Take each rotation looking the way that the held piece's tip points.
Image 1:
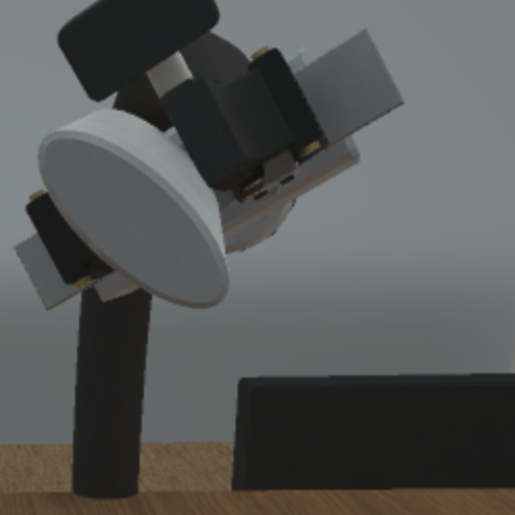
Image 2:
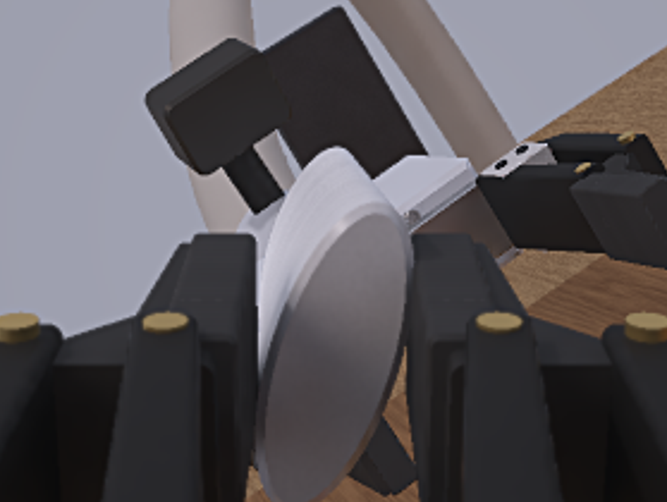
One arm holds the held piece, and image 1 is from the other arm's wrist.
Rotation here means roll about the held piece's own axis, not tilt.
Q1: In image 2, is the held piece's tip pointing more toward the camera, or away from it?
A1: Away
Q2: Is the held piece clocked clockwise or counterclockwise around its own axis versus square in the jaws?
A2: Clockwise
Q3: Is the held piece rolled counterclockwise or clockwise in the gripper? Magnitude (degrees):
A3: 17.6° clockwise
